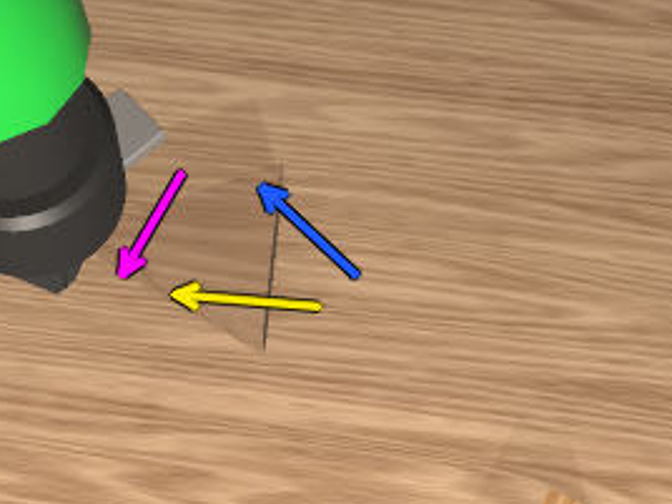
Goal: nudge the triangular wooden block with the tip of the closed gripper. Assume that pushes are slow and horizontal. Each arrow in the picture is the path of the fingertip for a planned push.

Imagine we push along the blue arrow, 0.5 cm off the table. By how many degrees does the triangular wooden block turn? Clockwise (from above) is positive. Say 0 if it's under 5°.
-26
